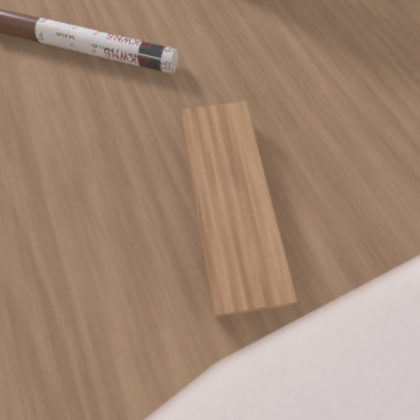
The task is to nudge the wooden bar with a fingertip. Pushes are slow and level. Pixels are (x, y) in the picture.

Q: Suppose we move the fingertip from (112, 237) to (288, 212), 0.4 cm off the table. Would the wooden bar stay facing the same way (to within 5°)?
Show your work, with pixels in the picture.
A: In the picture, it goes mostly right.
The center of mass is at (231, 200).
The push's line passes below the center of mass.
Pushing right, below the center of mass, turns it counterclockwise.
Answer: No
